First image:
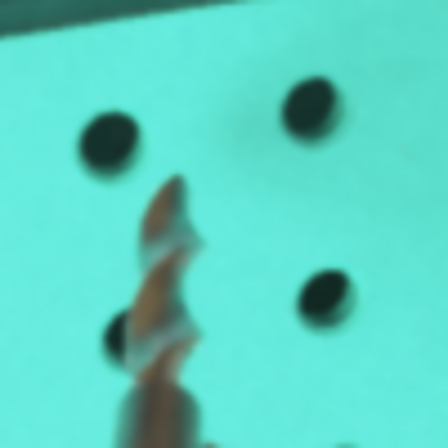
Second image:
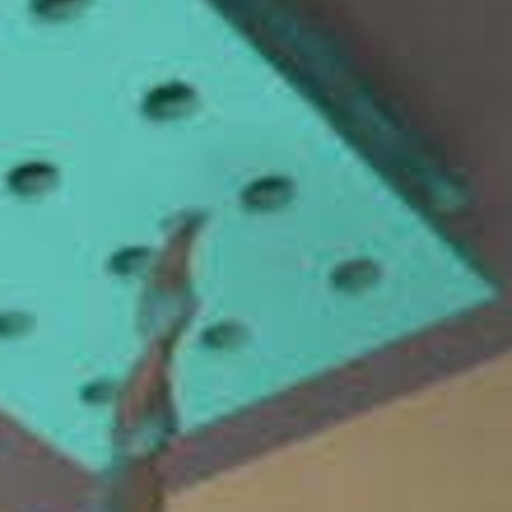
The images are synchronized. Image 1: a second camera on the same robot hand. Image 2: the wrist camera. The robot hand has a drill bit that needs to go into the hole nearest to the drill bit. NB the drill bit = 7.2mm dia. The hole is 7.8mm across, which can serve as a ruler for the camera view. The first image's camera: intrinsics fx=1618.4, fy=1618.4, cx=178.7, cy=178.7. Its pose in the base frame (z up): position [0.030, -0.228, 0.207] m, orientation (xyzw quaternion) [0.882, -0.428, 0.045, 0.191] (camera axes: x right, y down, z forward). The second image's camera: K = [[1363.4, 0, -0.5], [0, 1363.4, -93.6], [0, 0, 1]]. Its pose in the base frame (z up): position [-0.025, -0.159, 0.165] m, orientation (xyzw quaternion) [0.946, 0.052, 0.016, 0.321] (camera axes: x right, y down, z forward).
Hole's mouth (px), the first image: (114, 145)
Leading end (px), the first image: (174, 204)
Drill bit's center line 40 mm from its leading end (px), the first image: (159, 410)
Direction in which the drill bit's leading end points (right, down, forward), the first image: [0.03, -0.41, 0.91]
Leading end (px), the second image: (184, 219)
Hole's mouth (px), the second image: (173, 107)
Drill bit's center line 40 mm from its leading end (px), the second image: (135, 474)
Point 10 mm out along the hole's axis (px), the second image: (180, 163)
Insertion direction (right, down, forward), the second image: [0.00, -0.61, 0.79]
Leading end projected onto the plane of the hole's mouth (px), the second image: (172, 125)
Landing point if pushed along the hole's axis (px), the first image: (140, 159)
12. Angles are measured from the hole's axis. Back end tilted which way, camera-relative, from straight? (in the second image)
Toward the camera.
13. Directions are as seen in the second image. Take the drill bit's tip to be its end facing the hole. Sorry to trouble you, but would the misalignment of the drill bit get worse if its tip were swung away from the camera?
Yes
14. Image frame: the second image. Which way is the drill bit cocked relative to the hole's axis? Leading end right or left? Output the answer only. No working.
Right
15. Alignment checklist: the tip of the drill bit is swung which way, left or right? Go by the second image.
right
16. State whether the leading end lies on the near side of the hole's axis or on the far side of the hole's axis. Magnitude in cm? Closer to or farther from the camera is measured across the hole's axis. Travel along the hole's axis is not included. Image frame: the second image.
Far side, 0.35 cm
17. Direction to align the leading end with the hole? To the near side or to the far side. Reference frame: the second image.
Near side
